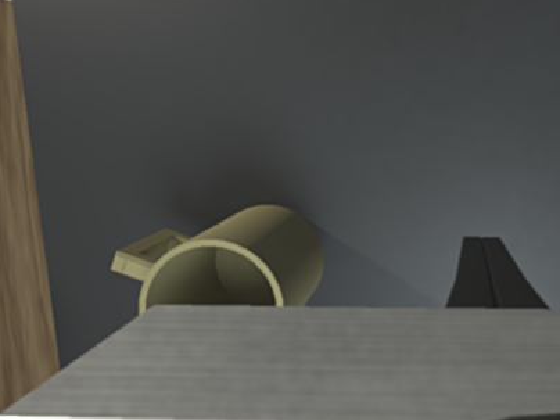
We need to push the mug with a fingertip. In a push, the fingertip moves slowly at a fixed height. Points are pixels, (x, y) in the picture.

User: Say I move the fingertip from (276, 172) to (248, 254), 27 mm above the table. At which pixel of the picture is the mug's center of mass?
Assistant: (240, 274)

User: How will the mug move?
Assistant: It slides along with almost no turn.
